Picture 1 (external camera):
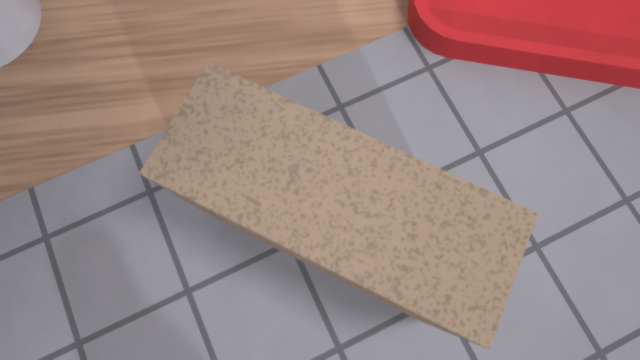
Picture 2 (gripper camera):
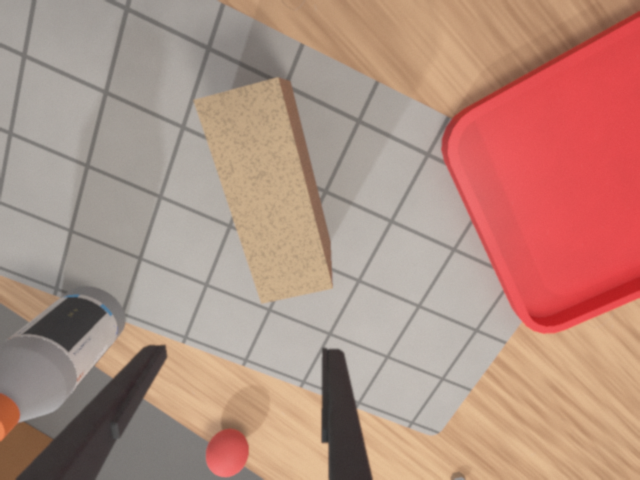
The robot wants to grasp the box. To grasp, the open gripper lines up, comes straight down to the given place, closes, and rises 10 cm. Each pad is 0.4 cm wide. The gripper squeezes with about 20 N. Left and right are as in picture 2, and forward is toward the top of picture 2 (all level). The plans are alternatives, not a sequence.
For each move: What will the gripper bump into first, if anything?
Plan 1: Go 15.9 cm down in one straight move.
The box
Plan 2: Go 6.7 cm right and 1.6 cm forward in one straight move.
Nothing
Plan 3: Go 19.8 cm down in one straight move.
The box
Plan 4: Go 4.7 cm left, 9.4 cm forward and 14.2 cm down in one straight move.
Nothing
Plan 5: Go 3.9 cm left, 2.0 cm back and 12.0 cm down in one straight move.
Nothing
